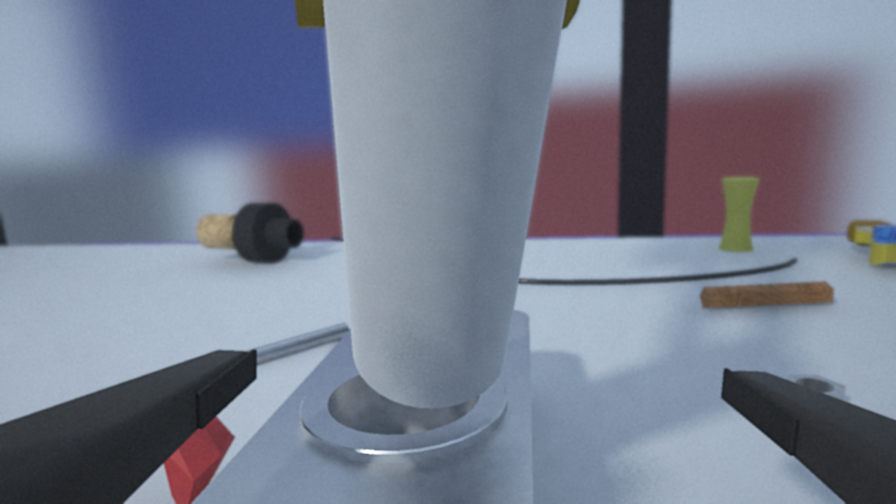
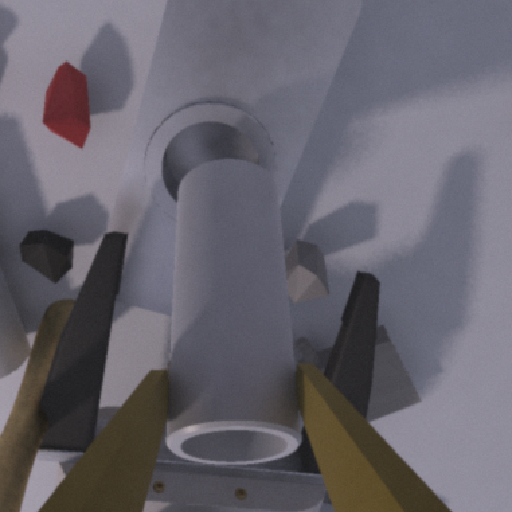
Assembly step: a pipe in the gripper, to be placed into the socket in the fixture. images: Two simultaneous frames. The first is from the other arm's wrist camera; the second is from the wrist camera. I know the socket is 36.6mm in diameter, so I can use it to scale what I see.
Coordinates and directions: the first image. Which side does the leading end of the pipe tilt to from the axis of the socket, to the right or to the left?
left
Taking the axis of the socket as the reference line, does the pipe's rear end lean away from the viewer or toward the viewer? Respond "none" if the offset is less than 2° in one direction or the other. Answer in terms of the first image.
toward
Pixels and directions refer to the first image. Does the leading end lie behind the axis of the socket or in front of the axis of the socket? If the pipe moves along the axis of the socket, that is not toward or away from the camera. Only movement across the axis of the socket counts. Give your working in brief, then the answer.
The first image: leading end at (430, 344), socket at (404, 394)
The second image: leading end at (228, 195), socket at (210, 170)
Let g be the gap along the axis, d the offset away from the first image's camera, and s the offset to the right in the first image
s ≈ 6.8 mm
In the first image it looks 10.7 mm out along the axis: 0.9 g + 0.44 d - 0.01 s = 10.7
In the second image it looks 8.3 mm out along the axis: 0.32 g - 0.95 d + 0.04 s = 8.3
Solving: g = 13.8 mm, d = -3.8 mm
Answer: in front
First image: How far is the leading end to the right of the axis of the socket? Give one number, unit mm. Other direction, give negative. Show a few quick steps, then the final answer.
Leading end at (430, 344), socket at (404, 394)
Gap along the axis ≈ 13.9 mm
Pushed straight in, it lands at (433, 399)
Its miss has a component of 28.4 px to the right
Scale that way ≈ 4.18 px/mm
Offset = 28.4 / 4.18 = 6.8 mm
Answer: 6.8
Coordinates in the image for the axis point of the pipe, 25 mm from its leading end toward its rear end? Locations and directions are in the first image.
(433, 260)
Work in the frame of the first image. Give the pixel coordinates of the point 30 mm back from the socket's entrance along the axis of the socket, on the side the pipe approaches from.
(396, 274)
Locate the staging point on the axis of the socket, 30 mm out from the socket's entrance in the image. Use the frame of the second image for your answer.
(209, 200)
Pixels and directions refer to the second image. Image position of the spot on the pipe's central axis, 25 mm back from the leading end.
(229, 252)
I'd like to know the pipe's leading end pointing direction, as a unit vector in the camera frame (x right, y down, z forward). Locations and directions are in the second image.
[-0.01, -0.82, 0.58]
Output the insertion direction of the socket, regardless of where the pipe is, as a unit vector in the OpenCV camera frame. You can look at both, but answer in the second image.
[-0.01, -0.47, 0.88]
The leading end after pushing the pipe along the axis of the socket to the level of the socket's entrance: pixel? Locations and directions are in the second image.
(227, 182)
